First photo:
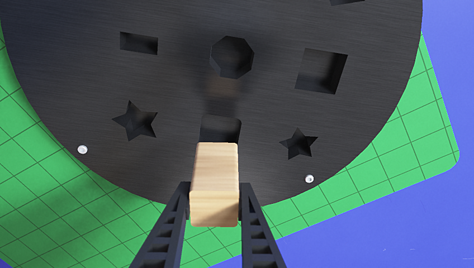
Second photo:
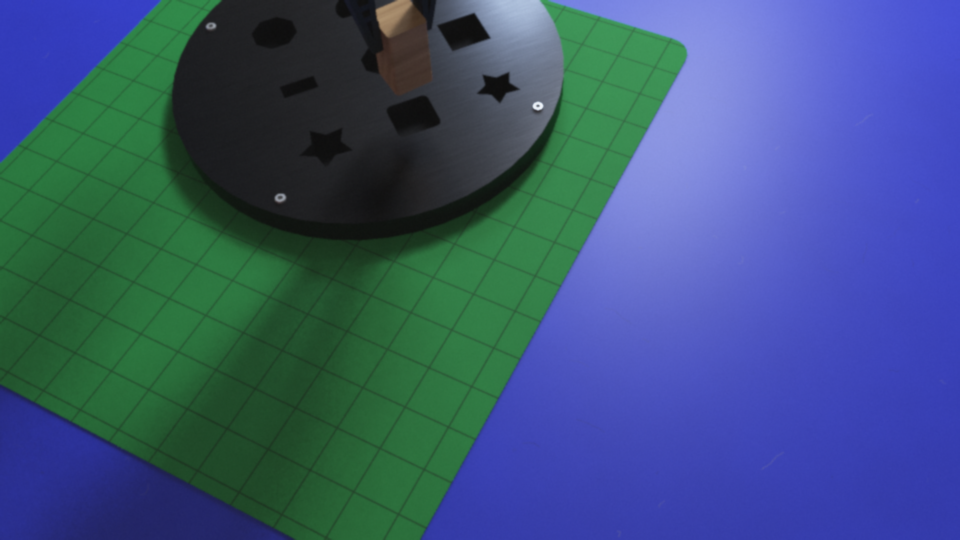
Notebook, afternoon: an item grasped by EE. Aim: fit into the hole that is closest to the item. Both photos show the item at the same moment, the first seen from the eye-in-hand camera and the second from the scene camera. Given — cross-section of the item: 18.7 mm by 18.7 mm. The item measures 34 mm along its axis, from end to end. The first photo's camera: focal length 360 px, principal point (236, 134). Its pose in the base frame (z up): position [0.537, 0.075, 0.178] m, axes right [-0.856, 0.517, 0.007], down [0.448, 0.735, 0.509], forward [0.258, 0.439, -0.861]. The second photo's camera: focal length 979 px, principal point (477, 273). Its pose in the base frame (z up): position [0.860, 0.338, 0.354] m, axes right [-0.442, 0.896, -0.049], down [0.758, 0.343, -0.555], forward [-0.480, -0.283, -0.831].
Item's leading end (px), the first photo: (217, 159)
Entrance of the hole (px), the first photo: (219, 133)
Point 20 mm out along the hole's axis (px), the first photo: (218, 154)
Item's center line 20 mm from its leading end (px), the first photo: (215, 186)
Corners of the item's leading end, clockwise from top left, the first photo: (196, 142), (237, 142), (236, 175), (197, 175)
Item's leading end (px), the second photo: (405, 75)
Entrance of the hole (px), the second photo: (413, 115)
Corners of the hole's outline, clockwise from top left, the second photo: (384, 108), (426, 93), (442, 123), (400, 138)
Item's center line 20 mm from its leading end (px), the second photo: (401, 42)
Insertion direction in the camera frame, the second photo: [0.05, 0.55, 0.83]
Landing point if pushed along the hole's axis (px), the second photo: (411, 114)
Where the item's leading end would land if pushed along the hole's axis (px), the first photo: (219, 132)
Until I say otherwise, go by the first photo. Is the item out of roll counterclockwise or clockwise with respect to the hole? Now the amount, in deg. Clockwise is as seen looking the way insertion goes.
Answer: 8 degrees counterclockwise
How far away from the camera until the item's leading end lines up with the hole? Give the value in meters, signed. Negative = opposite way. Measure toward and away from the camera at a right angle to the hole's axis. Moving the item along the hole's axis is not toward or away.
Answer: +0.0011
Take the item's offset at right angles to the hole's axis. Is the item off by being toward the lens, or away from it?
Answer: Toward the lens, 1.1 mm.
